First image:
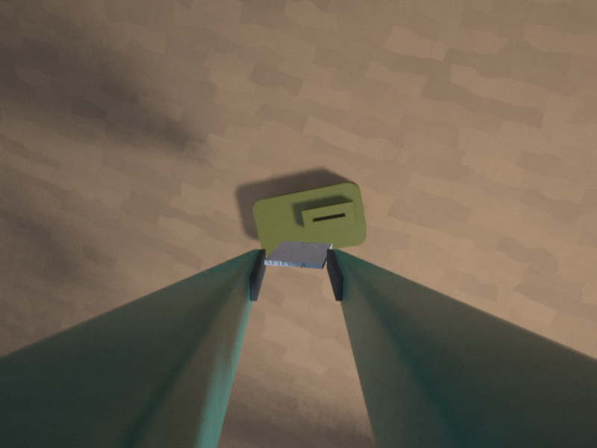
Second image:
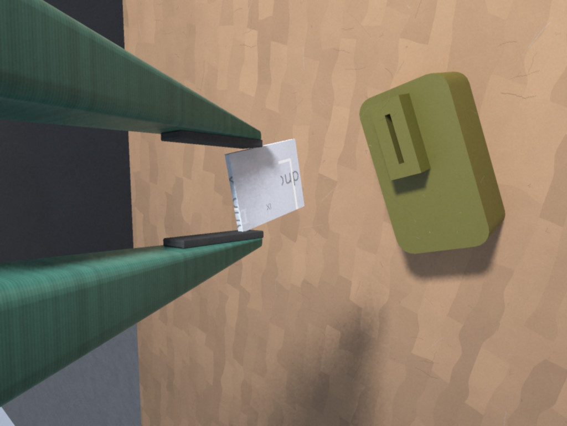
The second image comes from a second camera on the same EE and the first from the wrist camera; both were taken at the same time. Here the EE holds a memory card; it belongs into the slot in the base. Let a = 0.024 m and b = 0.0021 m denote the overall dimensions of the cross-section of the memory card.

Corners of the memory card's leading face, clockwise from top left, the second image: (290,139), (295,138), (304,205), (300,205)
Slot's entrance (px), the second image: (394,139)
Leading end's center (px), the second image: (297,173)
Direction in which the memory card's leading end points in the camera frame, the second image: [0.63, -0.26, 0.73]
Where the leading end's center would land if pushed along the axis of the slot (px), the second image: (395,141)
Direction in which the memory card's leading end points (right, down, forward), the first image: [0.22, -0.19, 0.96]
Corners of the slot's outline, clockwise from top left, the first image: (311,218), (344,212), (345,216), (312,222)
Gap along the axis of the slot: 78.7 mm
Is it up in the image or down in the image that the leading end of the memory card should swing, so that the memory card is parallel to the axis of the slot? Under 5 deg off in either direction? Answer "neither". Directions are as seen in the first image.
neither
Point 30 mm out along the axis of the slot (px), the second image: (364,148)
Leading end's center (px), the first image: (307,244)
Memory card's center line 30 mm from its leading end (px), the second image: (238,192)
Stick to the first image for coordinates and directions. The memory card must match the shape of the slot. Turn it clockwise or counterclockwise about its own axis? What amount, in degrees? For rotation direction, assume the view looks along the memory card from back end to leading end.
Counterclockwise, 12 deg
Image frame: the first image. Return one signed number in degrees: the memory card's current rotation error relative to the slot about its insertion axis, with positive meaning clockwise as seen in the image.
12
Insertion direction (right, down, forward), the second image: [0.63, -0.27, 0.73]
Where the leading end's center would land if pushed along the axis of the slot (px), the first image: (327,217)
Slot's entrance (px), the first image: (328,217)
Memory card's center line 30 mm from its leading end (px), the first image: (293,262)
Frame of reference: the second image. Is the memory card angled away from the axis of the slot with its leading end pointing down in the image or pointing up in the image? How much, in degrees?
0 deg
